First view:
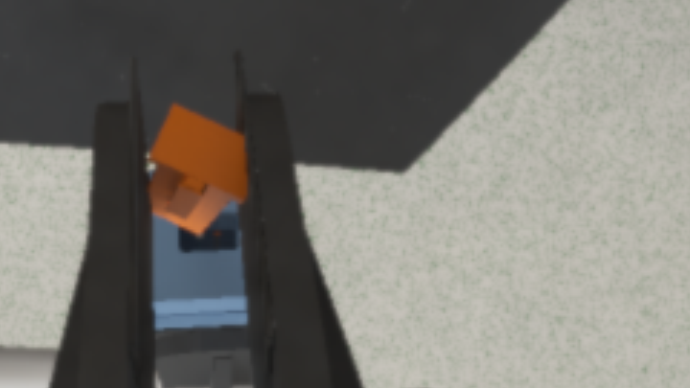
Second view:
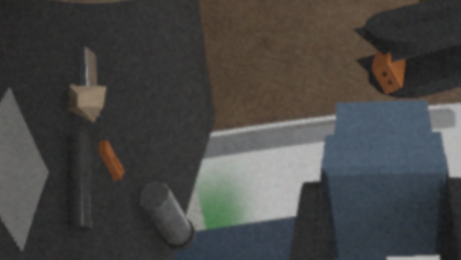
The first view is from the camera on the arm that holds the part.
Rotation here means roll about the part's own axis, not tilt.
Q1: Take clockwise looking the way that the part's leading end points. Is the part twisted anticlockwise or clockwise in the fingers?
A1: Clockwise

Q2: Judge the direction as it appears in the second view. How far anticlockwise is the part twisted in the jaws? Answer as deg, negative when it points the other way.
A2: +27

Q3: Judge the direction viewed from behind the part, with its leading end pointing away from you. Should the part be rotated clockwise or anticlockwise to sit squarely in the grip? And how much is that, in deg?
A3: Anticlockwise, 27 degrees

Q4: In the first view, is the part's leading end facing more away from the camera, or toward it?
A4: Away
